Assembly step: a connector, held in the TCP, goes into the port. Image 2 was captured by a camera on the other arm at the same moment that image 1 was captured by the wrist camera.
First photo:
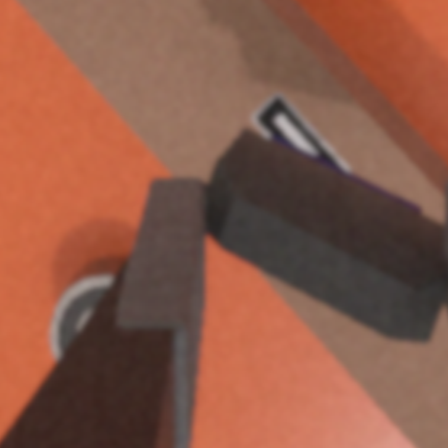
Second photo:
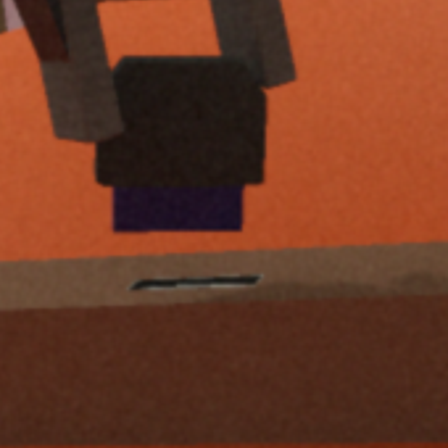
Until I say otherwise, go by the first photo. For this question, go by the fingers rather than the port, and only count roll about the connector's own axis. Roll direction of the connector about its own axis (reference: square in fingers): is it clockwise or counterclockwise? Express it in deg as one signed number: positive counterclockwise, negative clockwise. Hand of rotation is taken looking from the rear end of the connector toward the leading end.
-23
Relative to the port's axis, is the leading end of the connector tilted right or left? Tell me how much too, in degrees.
Right, 7°
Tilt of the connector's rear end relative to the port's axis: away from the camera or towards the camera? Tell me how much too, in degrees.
Towards, 7°
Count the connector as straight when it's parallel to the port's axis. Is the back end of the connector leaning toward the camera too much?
Yes
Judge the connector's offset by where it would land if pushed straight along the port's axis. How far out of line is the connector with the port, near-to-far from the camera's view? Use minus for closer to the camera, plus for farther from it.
-1.4 mm
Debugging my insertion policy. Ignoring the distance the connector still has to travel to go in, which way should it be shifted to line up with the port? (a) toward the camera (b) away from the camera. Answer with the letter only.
b
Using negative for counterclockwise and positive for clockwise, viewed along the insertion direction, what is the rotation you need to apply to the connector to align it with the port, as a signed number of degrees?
+25°
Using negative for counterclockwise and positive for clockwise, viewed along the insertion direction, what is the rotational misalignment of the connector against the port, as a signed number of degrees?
-25°
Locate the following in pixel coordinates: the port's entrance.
(318, 164)
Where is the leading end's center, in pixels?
(339, 184)
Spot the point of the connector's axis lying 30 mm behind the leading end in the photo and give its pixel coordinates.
(314, 264)
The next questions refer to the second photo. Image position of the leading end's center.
(176, 228)
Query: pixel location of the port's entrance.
(195, 282)
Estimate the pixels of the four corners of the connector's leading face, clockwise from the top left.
(111, 225), (239, 224), (242, 232), (112, 233)
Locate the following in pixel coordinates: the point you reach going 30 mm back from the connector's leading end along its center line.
(182, 64)
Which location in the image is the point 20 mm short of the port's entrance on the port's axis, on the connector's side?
(181, 174)
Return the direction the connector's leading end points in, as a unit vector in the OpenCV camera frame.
[-0.04, 1.00, 0.03]
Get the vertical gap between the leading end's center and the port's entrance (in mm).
11.0 mm
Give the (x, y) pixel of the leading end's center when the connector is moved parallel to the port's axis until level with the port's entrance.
(184, 288)
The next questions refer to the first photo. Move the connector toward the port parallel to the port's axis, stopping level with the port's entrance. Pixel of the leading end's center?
(337, 154)
